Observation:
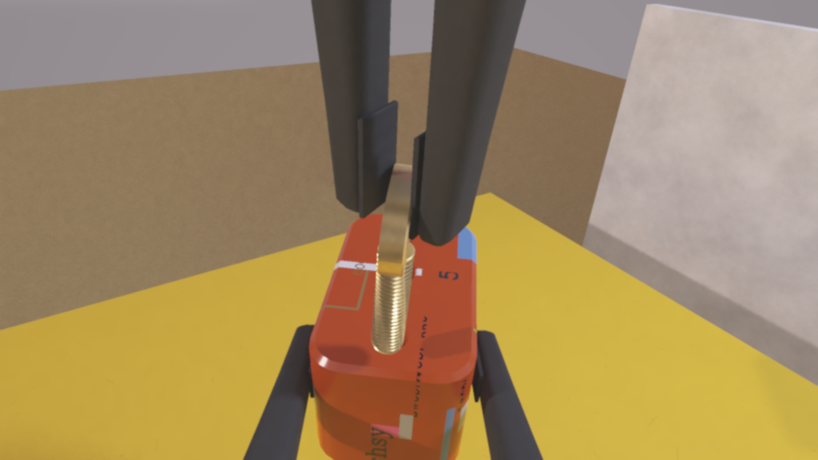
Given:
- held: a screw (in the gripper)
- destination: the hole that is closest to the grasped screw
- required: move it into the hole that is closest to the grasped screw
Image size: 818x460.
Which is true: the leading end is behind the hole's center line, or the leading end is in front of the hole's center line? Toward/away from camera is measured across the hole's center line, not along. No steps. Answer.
in front
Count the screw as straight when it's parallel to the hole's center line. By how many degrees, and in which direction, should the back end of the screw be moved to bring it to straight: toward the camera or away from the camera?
5.5°, away from the camera
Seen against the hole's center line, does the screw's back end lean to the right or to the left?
right
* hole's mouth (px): (389, 335)
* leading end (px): (387, 341)
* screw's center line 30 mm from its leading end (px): (399, 218)
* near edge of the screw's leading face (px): (386, 355)
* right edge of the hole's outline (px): (406, 336)
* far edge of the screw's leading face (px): (387, 329)
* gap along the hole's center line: 4.9 mm
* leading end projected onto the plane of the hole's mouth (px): (386, 359)
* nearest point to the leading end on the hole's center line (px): (389, 318)
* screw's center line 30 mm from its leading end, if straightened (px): (391, 206)
